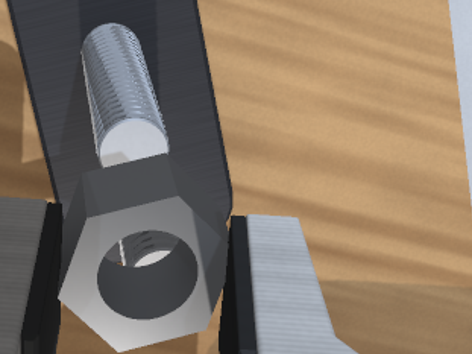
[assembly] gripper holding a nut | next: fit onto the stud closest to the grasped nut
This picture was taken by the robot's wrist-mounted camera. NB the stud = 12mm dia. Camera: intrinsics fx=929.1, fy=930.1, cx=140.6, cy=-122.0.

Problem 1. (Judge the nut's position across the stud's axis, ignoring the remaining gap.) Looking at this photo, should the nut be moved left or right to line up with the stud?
It should be moved right.
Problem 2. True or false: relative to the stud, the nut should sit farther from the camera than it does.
True
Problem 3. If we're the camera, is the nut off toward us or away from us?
toward us
